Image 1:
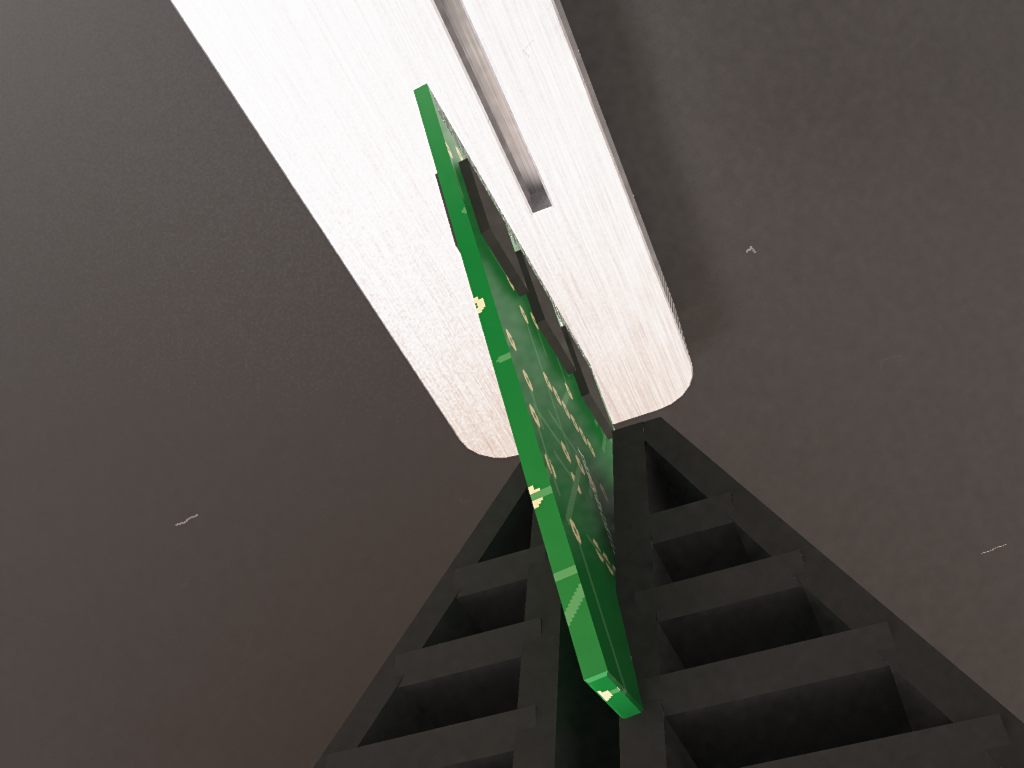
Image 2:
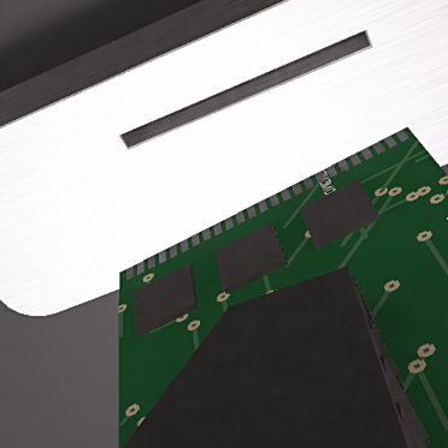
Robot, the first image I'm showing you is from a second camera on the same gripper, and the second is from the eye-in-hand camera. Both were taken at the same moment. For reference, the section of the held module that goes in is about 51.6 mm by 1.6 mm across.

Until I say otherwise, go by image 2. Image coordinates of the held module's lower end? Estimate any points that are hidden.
(261, 204)

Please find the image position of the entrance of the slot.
(242, 92)

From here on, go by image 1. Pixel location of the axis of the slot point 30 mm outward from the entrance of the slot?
(493, 187)

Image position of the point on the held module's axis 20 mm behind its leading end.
(556, 366)

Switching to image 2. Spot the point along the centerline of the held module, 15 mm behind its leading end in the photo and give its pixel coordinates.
(276, 250)

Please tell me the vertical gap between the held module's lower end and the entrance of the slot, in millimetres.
41.8 mm

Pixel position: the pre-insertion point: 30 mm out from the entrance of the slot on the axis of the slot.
(251, 174)

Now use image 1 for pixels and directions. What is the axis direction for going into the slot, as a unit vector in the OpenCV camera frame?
[-0.08, -0.69, 0.72]

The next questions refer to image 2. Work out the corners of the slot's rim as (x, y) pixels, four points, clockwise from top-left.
(120, 135), (365, 31), (370, 46), (128, 148)

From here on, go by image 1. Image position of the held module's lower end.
(515, 247)

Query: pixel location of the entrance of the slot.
(480, 75)

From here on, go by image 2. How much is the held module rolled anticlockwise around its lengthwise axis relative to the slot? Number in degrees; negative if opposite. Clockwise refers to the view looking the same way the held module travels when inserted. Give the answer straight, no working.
2

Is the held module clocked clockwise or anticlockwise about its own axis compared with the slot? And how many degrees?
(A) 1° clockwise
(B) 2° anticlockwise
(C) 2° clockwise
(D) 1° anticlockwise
B

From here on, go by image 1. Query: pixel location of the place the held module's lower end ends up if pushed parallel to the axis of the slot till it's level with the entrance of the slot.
(493, 80)

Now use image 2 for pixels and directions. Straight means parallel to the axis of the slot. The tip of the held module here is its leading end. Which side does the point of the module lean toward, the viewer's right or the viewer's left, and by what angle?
The viewer's left, 5°

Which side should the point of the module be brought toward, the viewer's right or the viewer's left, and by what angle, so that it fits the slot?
The viewer's right, 5°

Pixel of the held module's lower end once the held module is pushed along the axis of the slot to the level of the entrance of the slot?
(246, 83)

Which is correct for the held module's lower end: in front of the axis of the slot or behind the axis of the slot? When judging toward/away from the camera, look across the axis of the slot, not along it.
in front

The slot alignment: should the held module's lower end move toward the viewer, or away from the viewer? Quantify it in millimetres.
away, 1.8 mm

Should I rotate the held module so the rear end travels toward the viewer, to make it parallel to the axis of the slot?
no

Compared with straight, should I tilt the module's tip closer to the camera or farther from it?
Closer to the camera.
